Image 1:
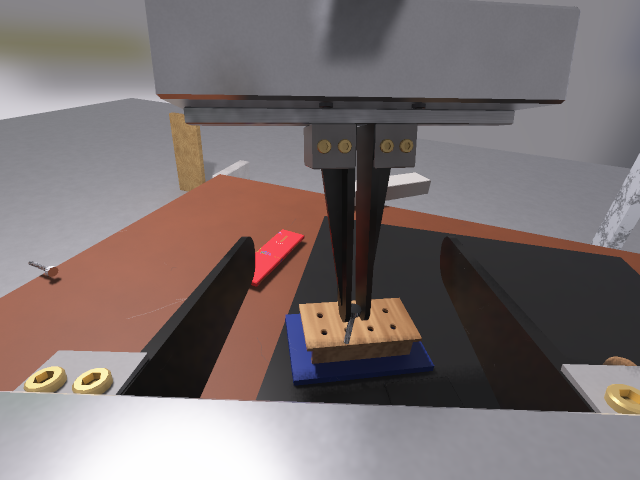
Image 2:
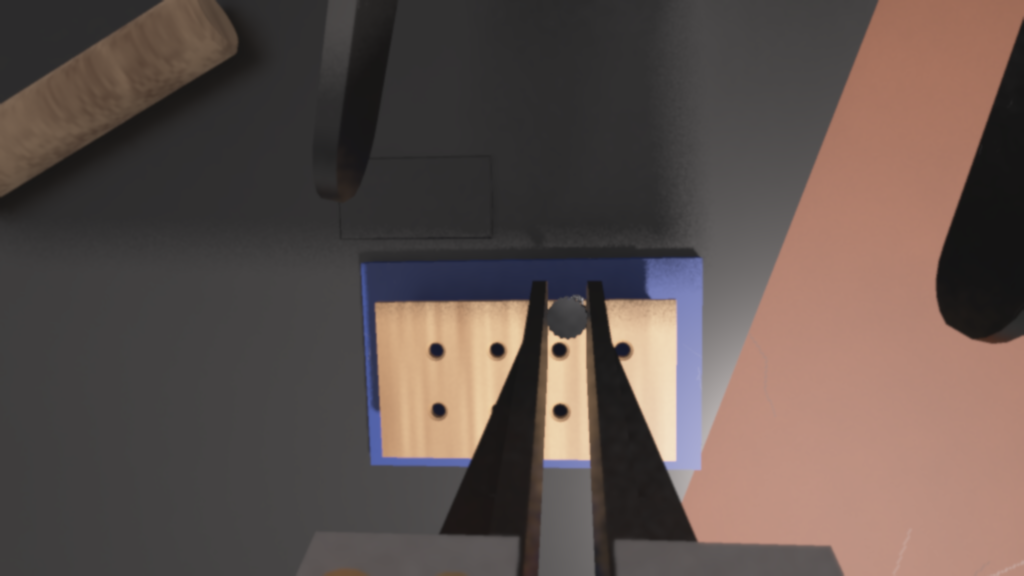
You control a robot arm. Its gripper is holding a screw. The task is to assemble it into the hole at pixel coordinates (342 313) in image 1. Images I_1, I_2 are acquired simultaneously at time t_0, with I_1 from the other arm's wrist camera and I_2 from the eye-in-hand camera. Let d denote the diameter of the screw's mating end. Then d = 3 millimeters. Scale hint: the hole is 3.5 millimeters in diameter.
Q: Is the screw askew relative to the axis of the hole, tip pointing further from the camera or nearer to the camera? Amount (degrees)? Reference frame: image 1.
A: 0°
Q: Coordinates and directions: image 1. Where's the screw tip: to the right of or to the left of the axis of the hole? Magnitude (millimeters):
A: right, 4 mm
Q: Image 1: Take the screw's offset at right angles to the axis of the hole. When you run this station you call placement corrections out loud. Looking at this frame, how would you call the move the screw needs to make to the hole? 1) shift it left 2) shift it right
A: 1
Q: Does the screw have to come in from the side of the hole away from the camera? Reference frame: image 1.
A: No
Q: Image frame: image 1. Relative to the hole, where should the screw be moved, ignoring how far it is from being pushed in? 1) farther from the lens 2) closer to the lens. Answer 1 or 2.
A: 1
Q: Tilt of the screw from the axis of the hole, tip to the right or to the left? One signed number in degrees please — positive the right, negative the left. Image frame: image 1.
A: -3
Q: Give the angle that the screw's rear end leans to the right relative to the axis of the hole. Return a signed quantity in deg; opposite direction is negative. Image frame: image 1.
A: 3
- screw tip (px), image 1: (346, 342)
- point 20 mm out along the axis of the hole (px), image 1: (346, 285)
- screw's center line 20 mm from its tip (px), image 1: (353, 312)
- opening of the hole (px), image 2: (560, 411)
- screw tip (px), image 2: (576, 302)
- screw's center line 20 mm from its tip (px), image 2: (568, 316)
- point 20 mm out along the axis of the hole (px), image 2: (555, 443)
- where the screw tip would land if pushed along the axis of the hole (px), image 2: (576, 300)
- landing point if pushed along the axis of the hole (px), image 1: (345, 345)
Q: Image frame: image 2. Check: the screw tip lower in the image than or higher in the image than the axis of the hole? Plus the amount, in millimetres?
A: higher, 24 mm
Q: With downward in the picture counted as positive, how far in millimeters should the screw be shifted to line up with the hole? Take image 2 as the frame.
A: +24 mm
